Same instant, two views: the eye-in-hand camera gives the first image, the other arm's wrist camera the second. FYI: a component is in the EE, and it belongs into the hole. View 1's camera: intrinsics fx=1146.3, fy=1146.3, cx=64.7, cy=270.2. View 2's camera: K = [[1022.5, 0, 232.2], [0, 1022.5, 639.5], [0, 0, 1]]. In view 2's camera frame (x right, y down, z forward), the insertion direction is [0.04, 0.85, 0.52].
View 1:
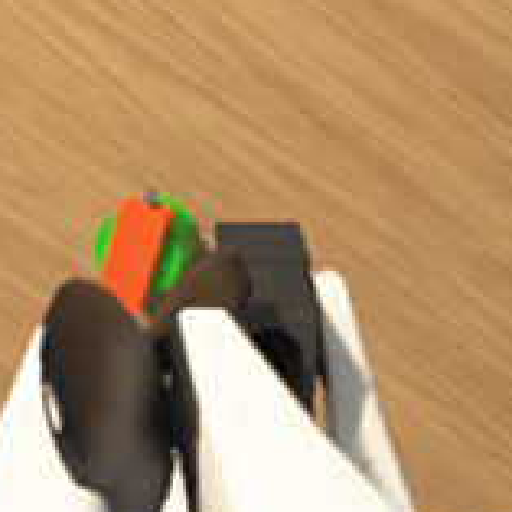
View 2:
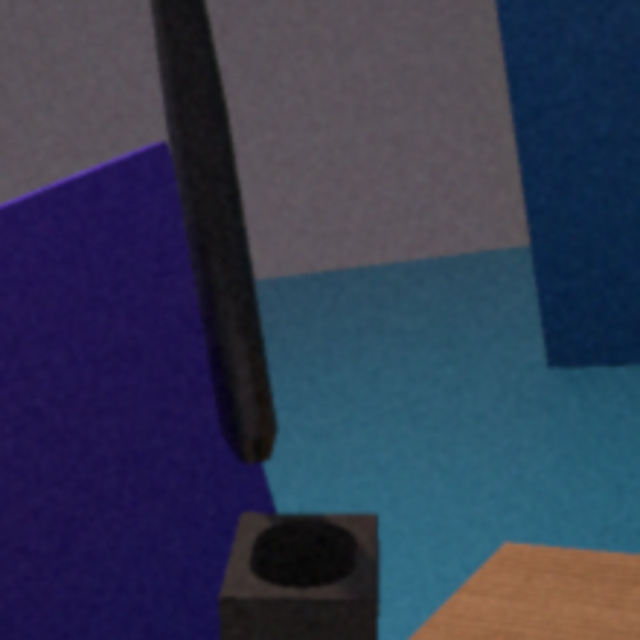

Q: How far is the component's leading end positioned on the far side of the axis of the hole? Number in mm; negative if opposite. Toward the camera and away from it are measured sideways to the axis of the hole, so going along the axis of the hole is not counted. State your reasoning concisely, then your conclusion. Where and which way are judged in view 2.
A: View 2: leading end at (253, 459), hole at (304, 552)
View 1: leading end at (233, 273), hole at (271, 371)
Let g be the gap along the axis, d the offset away from view 2's camera, and s the offset to the right in view 2
s ≈ -6.4 mm
In view 2 it looks 13.4 mm out along the axis: 0.89 g + 0.45 d + 0.01 s = 13.4
In view 1 it looks -20.4 mm out along the axis: 0.38 g - 0.92 d + 0.08 s = -20.4
Solving: g = 3.5 mm, d = 23.1 mm
Answer: 23.1
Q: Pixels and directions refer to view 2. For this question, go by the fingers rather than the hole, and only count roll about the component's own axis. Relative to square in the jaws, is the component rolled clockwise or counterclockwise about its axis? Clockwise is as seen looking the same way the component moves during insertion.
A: counterclockwise
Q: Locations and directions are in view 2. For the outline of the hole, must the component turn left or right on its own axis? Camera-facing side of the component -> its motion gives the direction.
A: left
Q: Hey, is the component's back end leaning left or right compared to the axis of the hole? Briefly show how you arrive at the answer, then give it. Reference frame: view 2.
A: Leading end at (253, 459)
50 mm back along its center line: (188, 68)
If it were straight, that would be at (239, 57)
The difference has a component of 54.8 px left
At about 8.21 px/mm, that's 54.8 / 8.21 = 6.7 mm
Its back end leans asin(6.7 / 50) = 8° that way, so its leading end points right
Answer: left
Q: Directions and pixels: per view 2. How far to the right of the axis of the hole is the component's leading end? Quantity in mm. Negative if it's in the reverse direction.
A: -6.4
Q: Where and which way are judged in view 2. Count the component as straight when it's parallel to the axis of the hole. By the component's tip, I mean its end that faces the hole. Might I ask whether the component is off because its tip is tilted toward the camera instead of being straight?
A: Yes
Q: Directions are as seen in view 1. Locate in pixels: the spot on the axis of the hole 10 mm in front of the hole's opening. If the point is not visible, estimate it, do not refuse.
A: (274, 390)
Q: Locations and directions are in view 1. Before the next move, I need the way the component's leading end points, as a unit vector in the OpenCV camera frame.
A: [0.26, -0.12, 0.96]
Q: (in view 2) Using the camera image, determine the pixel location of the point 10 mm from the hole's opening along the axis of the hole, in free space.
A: (303, 477)
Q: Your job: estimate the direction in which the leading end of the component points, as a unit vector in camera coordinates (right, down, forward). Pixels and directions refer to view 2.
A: [0.17, 0.92, 0.35]
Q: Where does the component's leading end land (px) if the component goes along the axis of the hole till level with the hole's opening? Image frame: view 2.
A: (254, 482)
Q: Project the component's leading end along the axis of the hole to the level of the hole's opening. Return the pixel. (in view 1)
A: (232, 267)
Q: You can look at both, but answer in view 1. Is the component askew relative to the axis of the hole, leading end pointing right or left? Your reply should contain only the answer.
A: right
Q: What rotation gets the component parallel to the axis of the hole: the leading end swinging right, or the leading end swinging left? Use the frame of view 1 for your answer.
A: left
